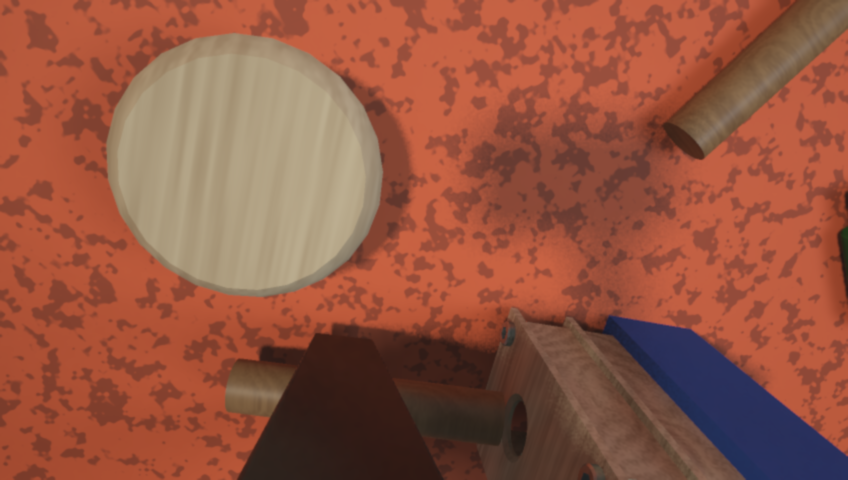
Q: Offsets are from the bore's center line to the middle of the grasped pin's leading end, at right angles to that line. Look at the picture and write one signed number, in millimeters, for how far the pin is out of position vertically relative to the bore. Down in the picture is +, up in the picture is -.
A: -2 mm
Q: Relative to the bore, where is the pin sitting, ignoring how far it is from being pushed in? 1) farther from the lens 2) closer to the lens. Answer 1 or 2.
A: 1
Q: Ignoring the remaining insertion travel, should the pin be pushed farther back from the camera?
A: No.
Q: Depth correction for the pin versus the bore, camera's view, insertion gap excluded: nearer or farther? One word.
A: nearer
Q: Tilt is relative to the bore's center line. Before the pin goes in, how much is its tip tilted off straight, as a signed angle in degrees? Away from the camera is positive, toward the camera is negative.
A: -10°
